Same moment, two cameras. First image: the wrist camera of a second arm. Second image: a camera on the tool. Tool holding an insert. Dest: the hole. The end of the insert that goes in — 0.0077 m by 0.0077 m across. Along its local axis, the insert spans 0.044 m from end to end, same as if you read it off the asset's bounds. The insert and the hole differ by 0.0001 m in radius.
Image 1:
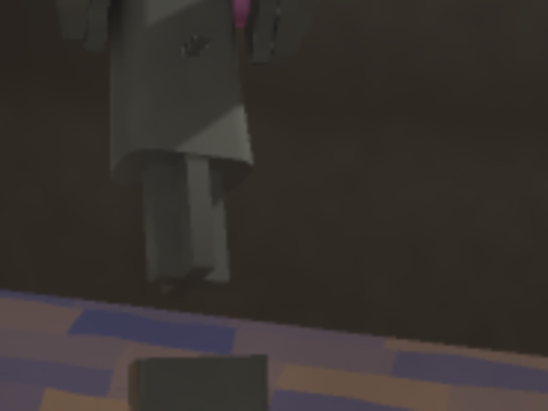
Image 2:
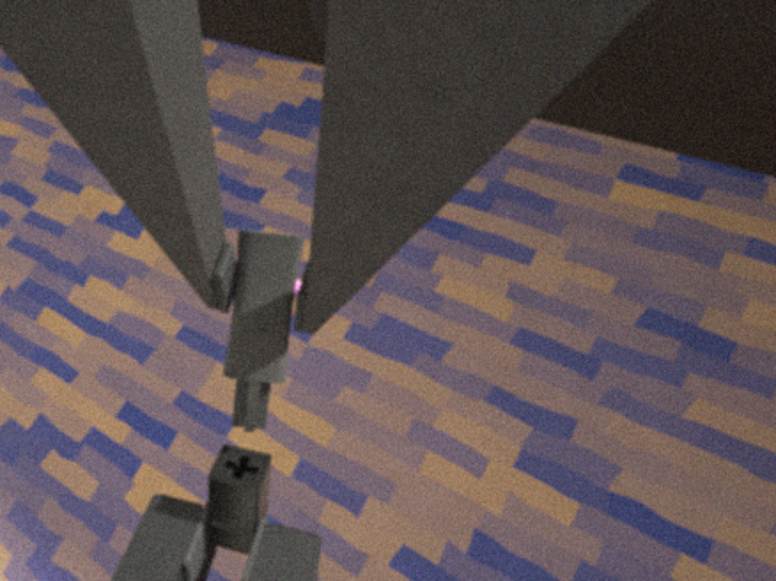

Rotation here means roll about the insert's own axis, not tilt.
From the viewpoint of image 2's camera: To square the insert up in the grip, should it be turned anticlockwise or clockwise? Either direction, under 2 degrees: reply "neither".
clockwise
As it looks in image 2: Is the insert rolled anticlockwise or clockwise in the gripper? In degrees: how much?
16 degrees anticlockwise
